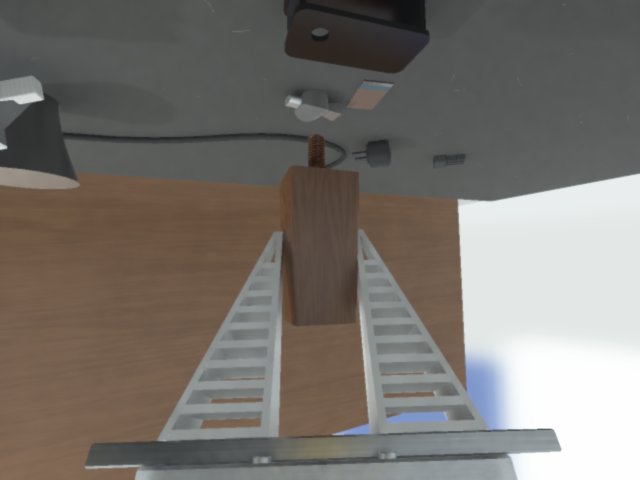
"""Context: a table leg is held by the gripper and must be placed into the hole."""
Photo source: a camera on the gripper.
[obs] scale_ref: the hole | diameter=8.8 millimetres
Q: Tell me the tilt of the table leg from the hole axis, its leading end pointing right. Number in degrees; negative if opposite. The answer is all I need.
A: 1
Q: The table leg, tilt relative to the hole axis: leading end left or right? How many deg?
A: right, 1°
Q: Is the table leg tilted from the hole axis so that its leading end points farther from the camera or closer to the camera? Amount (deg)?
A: farther, 5°
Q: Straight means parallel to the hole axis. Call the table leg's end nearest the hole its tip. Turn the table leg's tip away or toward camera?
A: toward
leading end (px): (316, 137)
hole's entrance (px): (320, 35)
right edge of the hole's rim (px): (329, 34)
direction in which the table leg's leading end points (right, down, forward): [-0.01, -0.99, 0.12]
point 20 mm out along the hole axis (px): (321, 77)
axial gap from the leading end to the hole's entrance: 47.3 mm
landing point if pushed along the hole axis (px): (313, 37)
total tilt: 5°
